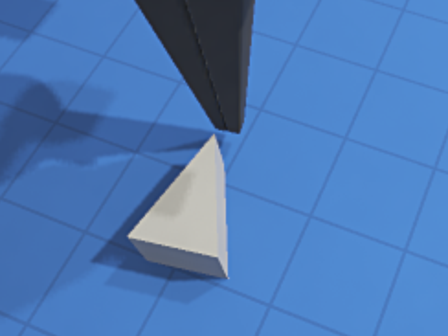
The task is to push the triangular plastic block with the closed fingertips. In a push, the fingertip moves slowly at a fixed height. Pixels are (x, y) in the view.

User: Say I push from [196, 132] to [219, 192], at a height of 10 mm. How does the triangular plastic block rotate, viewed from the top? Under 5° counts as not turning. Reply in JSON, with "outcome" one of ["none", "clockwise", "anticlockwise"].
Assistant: {"outcome": "clockwise"}
